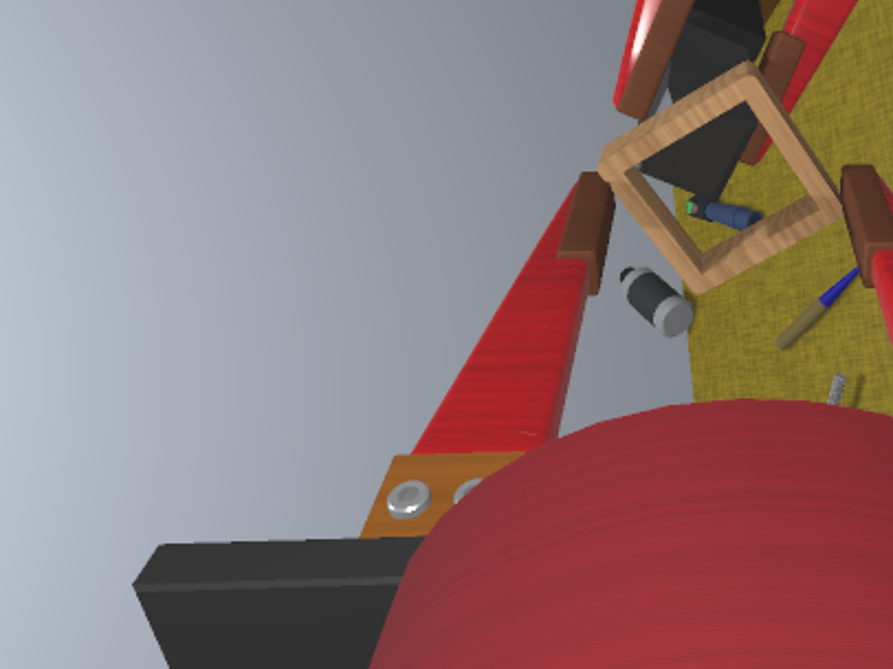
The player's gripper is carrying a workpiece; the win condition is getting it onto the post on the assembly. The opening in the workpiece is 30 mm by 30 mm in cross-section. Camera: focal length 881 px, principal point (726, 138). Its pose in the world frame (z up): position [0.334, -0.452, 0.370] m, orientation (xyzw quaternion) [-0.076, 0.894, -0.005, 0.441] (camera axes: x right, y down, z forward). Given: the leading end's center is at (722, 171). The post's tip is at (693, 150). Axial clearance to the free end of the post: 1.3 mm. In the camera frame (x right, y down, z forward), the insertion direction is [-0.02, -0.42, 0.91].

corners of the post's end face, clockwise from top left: (672, 102), (745, 132), (712, 197), (641, 168)
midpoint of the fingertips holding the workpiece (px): (727, 187)
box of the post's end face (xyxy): [641, 102, 745, 197]
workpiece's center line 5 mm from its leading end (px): (722, 182)
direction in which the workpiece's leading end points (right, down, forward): [-0.02, -0.42, 0.91]
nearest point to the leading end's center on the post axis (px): (692, 153)
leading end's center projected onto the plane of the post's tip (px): (722, 169)

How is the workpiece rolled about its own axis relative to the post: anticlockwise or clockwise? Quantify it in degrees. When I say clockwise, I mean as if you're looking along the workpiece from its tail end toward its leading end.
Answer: clockwise, 32.7°

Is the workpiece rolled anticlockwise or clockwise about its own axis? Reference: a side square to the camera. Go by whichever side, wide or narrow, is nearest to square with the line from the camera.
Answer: anticlockwise

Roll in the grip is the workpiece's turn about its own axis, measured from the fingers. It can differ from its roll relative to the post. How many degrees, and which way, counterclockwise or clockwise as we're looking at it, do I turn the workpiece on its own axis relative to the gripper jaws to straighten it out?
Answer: 31.2 degrees clockwise

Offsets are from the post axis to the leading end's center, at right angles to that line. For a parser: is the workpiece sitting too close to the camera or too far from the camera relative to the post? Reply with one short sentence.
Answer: It is too far from the camera.

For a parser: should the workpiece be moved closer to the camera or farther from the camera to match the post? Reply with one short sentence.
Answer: It should be moved closer to the camera.

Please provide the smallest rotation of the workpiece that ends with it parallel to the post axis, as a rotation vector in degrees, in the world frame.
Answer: [0, 0, 0]

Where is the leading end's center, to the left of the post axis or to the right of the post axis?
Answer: right

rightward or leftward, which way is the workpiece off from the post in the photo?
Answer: rightward

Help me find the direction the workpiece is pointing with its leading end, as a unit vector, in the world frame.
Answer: [0.78, -0.36, -0.51]
